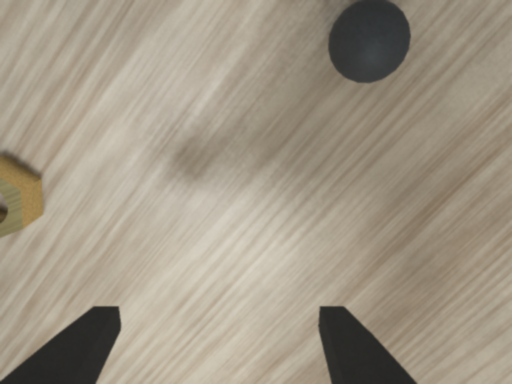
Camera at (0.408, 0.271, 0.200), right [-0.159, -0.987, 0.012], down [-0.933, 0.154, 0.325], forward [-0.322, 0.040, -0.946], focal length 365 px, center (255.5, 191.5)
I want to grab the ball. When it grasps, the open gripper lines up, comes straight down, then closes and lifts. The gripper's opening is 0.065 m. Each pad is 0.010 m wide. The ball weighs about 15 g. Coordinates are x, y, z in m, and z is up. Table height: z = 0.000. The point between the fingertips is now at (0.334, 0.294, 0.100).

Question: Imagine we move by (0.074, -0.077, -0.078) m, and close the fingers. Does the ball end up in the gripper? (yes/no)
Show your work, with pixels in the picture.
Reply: Open fingertips: (298, 47) and (440, 48)
Their height above the table: 0.022 m
Way in: clear.
The fingers overlap it by 0.015 m from their tips.
Width at the pads: 0.034 m
Once gripped, the pads press on it about 10° from head-on.
Weight: about 15 g
Center of mass: (368, 42), 0.003 m horizontally from the middle of where it's gripped
The pads can hold that.
Answer: yes
